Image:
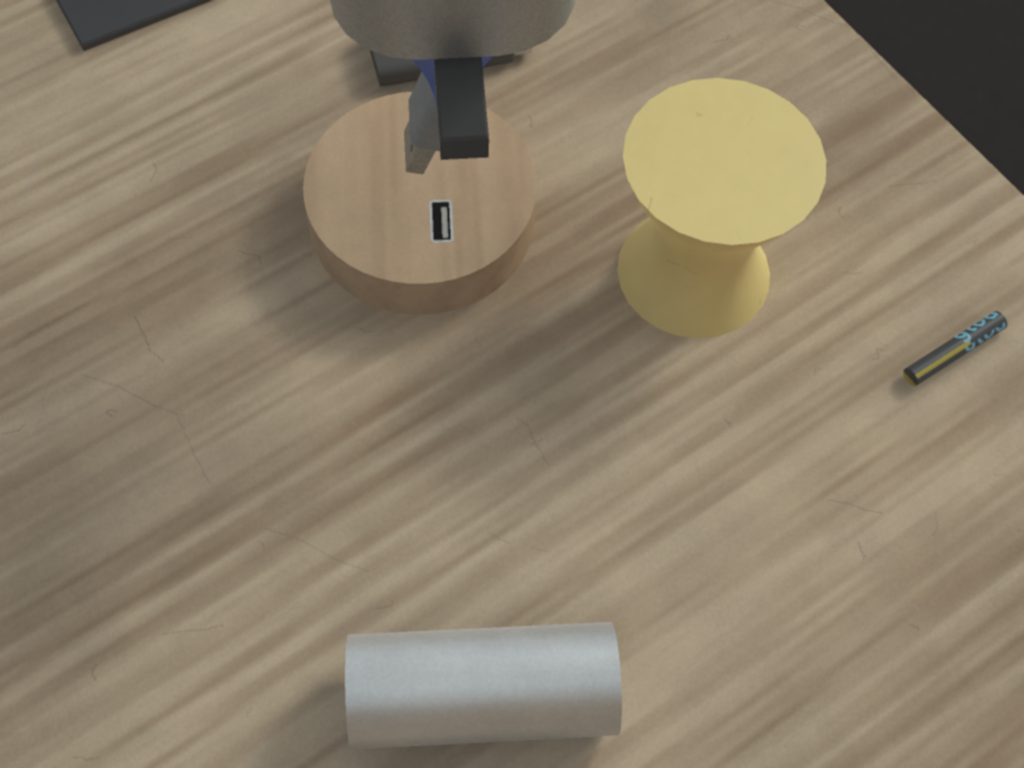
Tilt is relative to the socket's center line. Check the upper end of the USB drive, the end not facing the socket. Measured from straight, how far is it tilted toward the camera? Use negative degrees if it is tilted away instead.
2°
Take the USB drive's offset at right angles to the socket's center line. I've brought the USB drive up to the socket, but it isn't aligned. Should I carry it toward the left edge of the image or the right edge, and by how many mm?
The right edge, 6.2 mm
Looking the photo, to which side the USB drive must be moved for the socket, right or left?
Right
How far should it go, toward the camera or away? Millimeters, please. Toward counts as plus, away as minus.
-5.2 mm
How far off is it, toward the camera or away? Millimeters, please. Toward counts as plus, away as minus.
+5.2 mm
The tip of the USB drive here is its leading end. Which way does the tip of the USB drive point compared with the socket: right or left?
Left
